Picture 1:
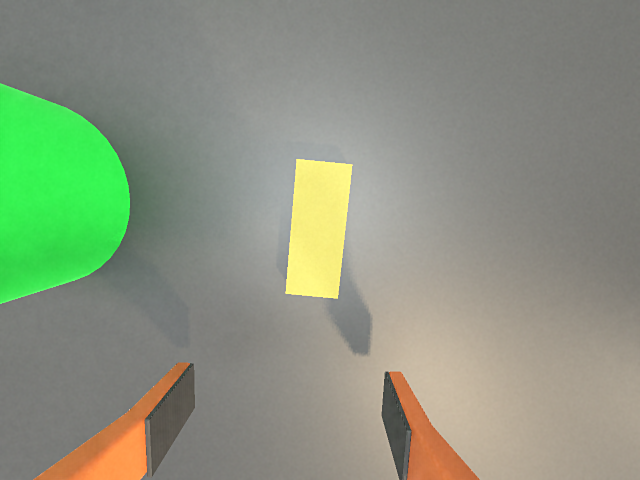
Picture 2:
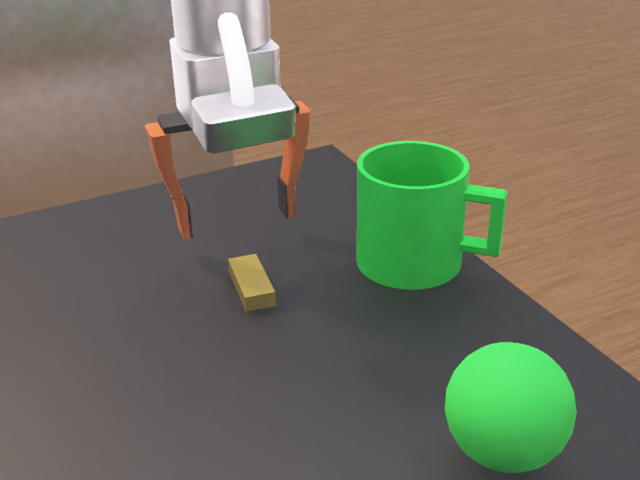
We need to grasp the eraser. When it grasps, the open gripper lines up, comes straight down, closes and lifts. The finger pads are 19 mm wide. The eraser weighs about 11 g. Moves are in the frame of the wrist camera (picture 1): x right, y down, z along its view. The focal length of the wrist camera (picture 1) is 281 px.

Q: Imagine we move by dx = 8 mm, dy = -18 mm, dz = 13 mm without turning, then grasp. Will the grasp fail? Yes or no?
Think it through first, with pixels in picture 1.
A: Open fingertips: (225, 329) and (393, 336)
Their height above the table: 5 mm
Way in: clear.
Between the pads: nothing. They close 9 mm to the side of it.
Answer: Yes

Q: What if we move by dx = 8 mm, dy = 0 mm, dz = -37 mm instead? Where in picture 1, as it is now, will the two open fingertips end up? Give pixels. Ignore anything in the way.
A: (161, 457) and (442, 469)

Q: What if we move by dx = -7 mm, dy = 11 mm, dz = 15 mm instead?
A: (193, 393) and (359, 400)
